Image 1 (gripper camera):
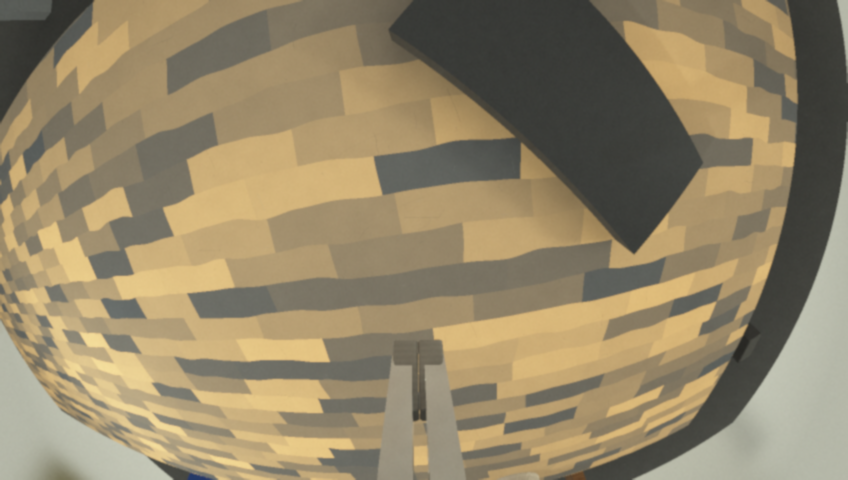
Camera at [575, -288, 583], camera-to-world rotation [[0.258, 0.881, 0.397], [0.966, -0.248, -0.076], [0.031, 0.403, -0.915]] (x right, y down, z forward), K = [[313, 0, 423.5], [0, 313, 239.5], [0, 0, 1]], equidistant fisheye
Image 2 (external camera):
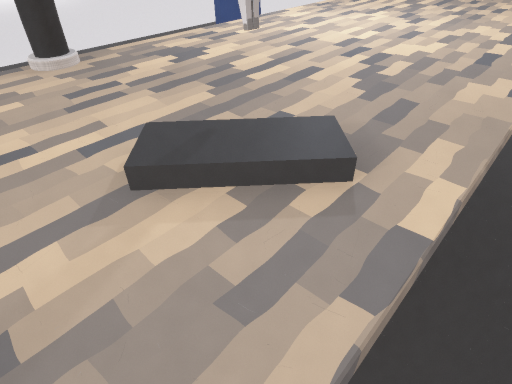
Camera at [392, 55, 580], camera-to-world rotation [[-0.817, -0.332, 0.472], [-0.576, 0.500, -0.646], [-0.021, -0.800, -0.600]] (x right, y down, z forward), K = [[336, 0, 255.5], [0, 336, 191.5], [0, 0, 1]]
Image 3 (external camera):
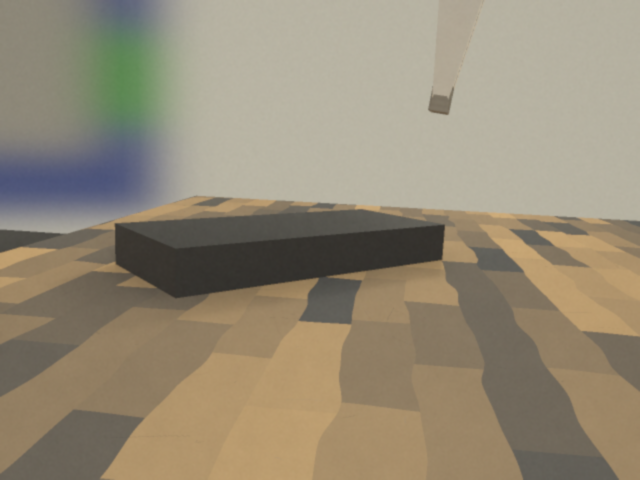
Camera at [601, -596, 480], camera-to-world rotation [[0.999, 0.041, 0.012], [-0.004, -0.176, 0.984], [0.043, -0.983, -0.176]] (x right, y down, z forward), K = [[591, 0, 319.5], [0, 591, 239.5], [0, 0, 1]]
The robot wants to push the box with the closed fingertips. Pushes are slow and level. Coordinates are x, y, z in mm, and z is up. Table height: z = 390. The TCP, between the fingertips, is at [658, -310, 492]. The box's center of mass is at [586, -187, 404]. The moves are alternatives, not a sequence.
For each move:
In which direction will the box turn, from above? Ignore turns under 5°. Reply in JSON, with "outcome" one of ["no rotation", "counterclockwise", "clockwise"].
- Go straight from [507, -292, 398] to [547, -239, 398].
{"outcome": "no rotation"}
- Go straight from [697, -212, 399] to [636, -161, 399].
{"outcome": "counterclockwise"}
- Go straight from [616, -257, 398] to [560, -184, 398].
{"outcome": "clockwise"}
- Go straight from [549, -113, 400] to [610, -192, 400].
{"outcome": "clockwise"}
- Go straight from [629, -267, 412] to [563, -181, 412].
{"outcome": "clockwise"}
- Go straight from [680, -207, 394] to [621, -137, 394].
{"outcome": "counterclockwise"}
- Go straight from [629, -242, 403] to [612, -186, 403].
{"outcome": "counterclockwise"}
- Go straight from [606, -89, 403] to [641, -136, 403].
{"outcome": "clockwise"}
